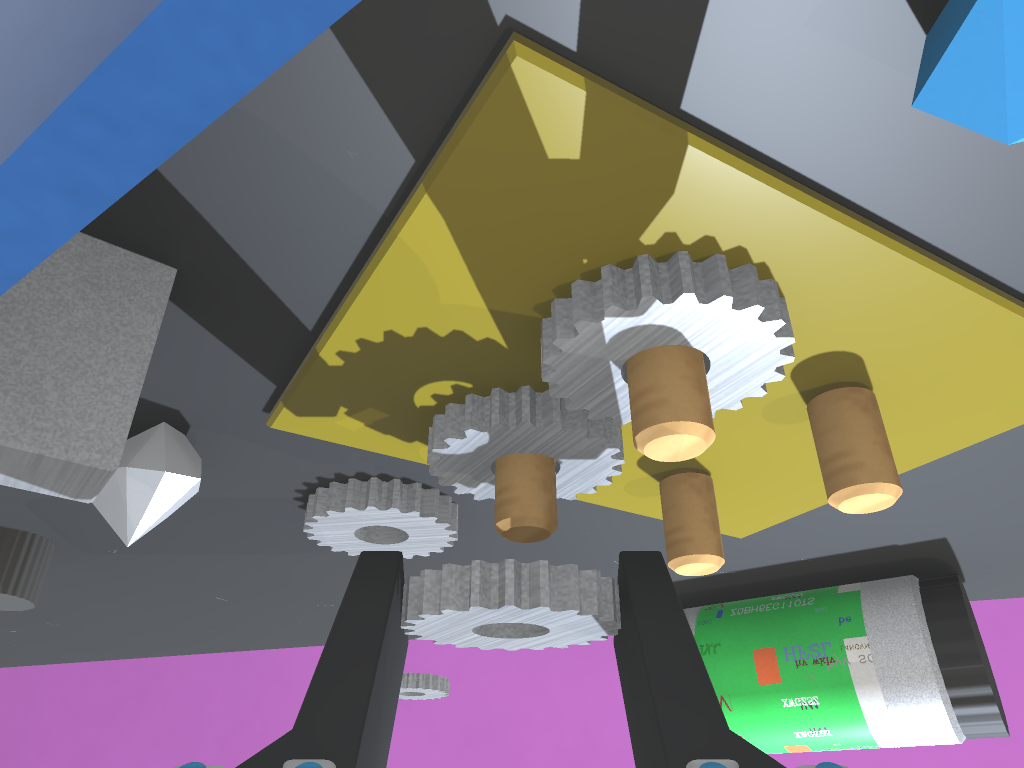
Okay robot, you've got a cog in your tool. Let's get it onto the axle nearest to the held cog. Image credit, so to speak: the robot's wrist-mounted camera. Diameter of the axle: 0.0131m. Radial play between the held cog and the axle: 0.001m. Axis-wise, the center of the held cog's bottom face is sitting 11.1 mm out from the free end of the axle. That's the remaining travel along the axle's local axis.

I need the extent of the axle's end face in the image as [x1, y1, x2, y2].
[501, 526, 550, 542]
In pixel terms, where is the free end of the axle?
(525, 534)
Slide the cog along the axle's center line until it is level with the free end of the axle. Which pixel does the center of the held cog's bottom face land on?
(511, 536)
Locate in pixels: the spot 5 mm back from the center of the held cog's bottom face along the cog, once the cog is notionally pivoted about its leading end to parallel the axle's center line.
(511, 614)
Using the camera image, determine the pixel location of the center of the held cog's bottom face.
(511, 589)
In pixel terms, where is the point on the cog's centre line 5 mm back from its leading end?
(511, 614)
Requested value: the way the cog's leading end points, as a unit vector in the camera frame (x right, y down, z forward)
[0.01, -0.87, 0.49]
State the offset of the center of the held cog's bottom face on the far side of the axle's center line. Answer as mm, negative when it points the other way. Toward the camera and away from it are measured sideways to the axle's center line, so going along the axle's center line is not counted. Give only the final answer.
1
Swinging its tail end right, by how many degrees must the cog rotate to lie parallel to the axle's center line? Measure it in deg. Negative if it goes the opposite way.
0
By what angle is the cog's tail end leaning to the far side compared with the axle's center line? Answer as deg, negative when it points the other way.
2
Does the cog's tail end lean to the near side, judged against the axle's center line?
No
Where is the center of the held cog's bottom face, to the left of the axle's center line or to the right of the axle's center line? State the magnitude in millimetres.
3 mm left
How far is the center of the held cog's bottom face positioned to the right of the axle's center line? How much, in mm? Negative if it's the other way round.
-3
